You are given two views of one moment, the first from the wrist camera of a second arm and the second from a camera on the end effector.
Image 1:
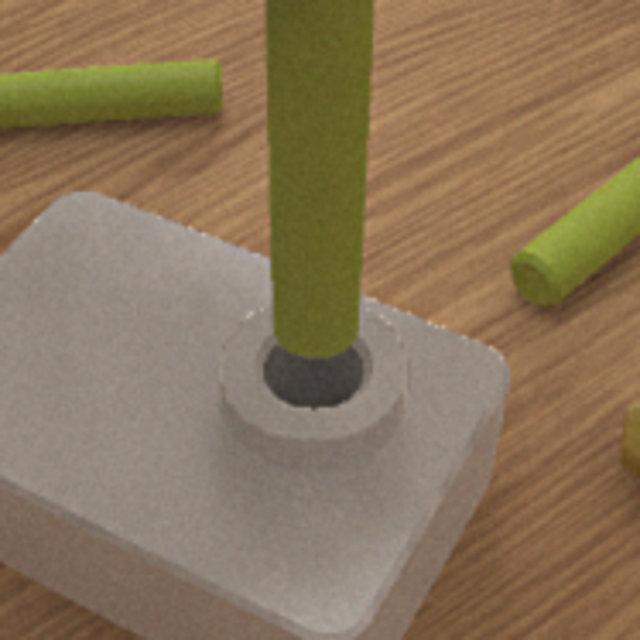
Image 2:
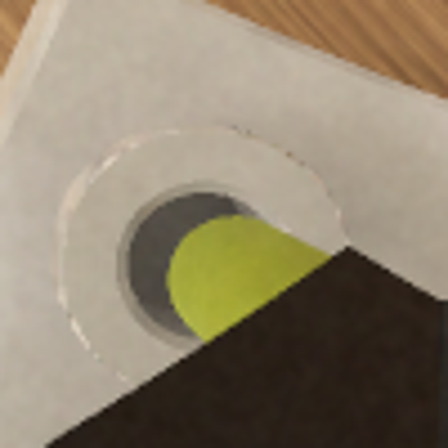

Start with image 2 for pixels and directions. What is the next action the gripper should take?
It's lined up and straight, so push it straight in.
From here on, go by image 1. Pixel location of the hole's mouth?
(313, 364)
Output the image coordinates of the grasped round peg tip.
(315, 331)
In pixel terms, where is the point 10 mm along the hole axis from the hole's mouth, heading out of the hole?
(313, 318)
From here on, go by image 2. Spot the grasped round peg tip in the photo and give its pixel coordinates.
(234, 278)
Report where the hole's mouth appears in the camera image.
(208, 268)
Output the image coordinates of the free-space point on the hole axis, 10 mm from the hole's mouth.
(229, 285)
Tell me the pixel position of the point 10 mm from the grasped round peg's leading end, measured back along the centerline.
(258, 295)
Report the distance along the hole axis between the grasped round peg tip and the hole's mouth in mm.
8.3 mm
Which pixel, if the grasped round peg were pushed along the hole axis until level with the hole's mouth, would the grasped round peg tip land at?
(216, 265)
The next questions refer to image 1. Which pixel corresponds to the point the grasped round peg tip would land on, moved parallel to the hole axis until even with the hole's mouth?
(315, 369)
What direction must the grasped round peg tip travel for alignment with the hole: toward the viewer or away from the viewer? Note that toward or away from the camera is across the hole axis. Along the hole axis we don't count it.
away
